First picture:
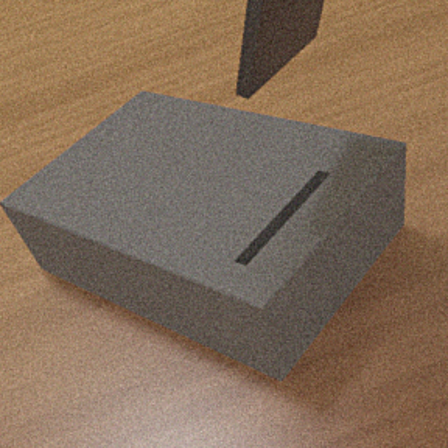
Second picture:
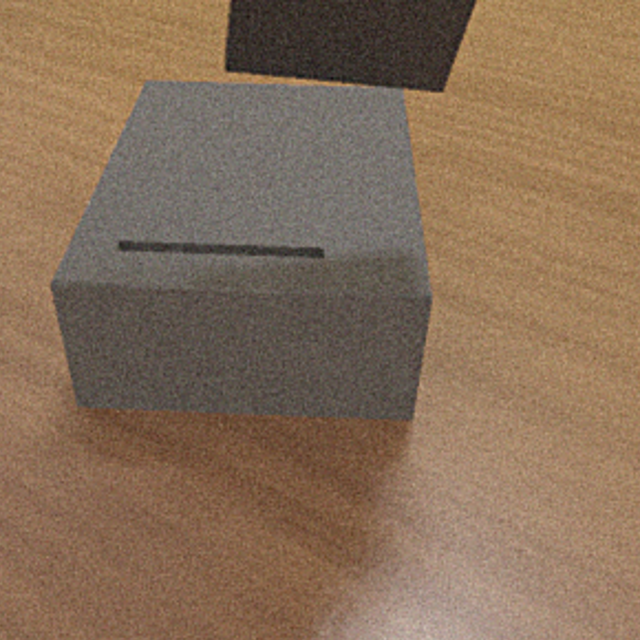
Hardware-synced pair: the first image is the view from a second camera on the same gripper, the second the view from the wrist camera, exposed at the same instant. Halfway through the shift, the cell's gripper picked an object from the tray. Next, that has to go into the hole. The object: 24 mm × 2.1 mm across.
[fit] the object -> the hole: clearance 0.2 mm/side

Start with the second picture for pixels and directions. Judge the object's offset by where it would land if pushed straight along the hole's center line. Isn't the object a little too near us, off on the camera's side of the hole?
No
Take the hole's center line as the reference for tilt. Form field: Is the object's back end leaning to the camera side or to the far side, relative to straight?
The back end leans 17° to the camera side.
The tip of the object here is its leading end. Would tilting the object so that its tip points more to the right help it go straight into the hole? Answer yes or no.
yes
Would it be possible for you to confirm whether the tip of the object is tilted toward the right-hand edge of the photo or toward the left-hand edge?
It is tilted toward the left-hand edge.
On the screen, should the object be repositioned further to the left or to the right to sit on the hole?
It should be repositioned further to the left.
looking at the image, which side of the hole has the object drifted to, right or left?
right
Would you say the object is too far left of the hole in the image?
No
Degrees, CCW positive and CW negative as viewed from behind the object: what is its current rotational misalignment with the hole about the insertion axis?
9°
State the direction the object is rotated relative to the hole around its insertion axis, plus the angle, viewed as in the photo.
counterclockwise, 9°
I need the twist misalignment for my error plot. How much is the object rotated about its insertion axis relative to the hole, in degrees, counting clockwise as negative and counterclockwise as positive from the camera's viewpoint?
9°
